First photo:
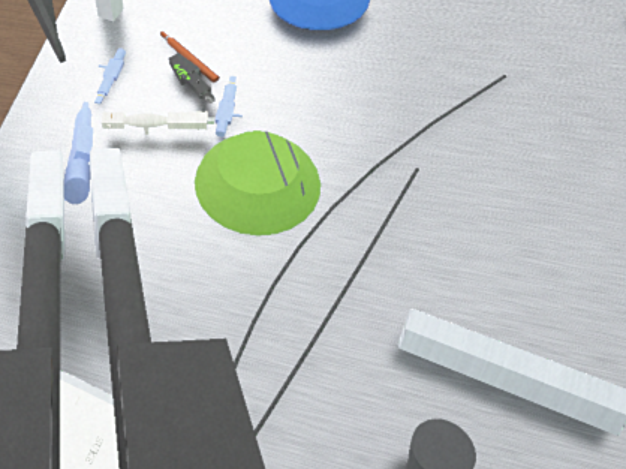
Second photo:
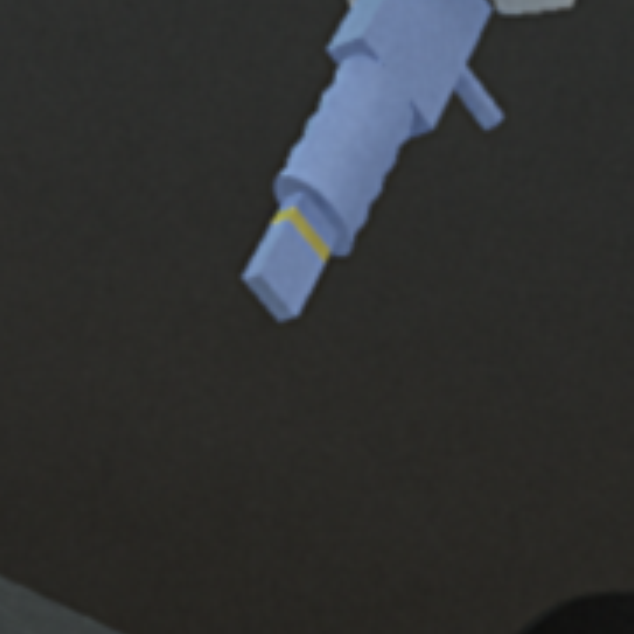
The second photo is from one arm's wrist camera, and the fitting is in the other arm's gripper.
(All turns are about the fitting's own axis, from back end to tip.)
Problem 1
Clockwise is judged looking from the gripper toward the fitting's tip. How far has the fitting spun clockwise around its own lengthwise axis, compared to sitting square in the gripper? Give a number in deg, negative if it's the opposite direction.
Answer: 19

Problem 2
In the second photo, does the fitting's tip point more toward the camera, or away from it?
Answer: Toward
